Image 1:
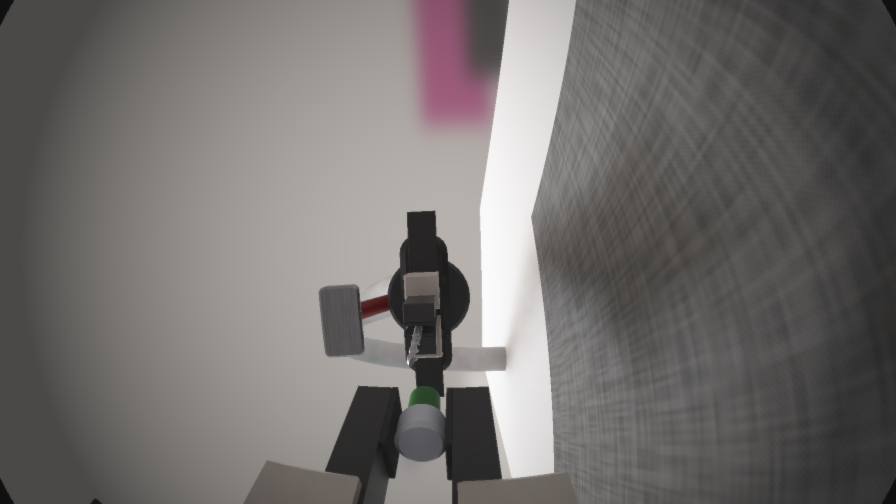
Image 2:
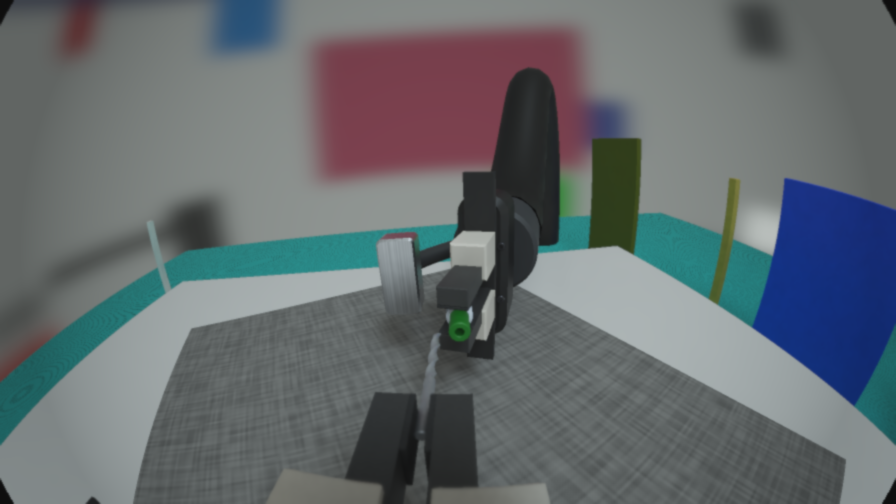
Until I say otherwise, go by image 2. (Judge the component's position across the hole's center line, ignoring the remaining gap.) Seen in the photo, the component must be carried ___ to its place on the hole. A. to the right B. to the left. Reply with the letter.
A
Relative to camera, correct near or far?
Far
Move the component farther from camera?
Yes
